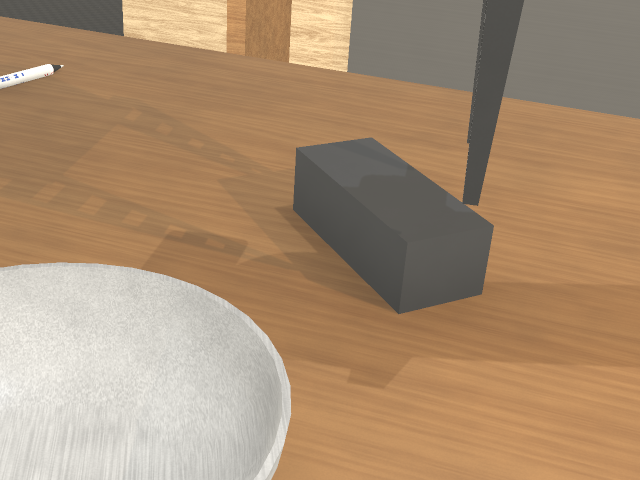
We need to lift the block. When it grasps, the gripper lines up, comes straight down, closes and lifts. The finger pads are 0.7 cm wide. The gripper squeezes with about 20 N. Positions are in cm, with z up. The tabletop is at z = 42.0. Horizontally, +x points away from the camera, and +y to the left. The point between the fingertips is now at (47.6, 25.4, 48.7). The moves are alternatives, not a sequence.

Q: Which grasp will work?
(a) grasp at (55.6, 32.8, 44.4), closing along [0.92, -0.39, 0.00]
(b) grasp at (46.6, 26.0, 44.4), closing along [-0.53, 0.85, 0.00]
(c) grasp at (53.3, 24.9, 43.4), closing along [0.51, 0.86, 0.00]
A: (b)

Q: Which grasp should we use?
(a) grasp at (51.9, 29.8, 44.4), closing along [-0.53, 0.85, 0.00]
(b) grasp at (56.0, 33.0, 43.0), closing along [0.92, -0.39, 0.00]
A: (a)

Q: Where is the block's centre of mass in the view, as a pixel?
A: (383, 216)
